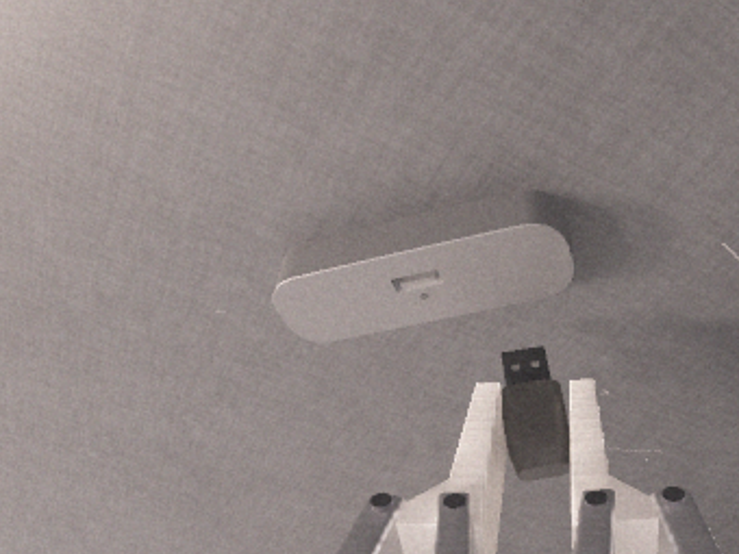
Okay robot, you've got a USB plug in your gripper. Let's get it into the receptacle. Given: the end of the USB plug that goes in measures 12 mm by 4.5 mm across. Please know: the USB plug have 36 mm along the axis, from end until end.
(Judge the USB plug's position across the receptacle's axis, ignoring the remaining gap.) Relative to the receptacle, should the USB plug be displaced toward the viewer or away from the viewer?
Toward the viewer
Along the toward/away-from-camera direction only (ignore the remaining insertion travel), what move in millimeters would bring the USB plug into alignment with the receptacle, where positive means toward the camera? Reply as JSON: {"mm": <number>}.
{"mm": 22.1}
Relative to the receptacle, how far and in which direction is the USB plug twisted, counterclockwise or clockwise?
It's twisted 9° clockwise.
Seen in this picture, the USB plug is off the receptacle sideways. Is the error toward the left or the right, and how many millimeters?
Toward the right, 28.2 mm
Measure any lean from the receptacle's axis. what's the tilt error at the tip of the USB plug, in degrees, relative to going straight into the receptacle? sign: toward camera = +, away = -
+6°
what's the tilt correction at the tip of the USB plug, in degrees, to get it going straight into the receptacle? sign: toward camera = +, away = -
-6°
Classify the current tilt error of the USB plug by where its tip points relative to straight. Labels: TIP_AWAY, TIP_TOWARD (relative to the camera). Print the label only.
TIP_TOWARD
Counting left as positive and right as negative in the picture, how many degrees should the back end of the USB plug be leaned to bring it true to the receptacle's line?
6°
